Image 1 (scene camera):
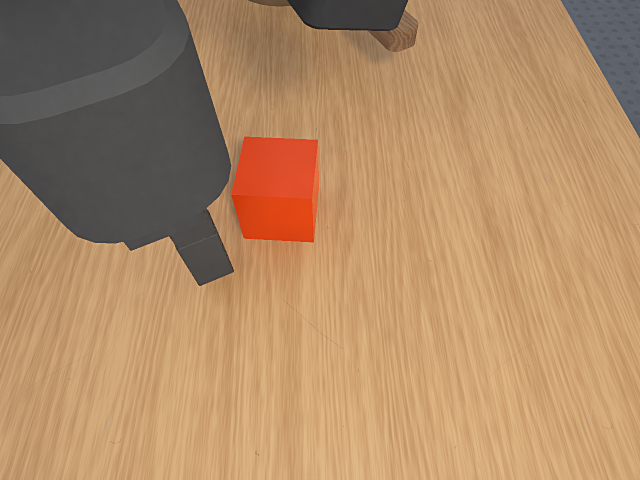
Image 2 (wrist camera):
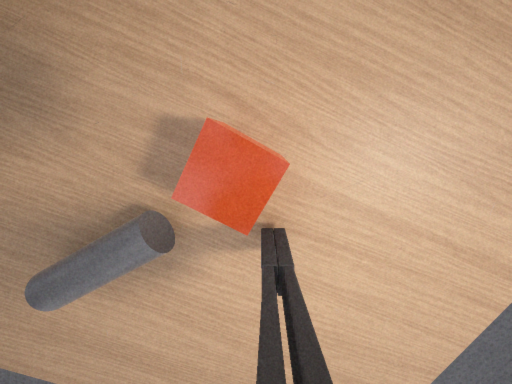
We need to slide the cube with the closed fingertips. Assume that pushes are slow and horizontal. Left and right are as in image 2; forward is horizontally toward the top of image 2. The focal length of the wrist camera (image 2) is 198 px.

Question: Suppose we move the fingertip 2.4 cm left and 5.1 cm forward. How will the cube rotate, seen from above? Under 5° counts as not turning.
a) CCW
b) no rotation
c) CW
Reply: c

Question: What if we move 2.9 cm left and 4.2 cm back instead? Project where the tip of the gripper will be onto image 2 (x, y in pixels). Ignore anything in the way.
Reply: (234, 288)

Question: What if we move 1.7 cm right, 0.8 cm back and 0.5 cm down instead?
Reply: (294, 246)

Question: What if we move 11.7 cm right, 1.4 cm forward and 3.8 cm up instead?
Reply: (511, 256)

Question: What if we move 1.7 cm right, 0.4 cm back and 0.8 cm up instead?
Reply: (297, 251)

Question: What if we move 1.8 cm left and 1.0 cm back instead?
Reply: (247, 252)
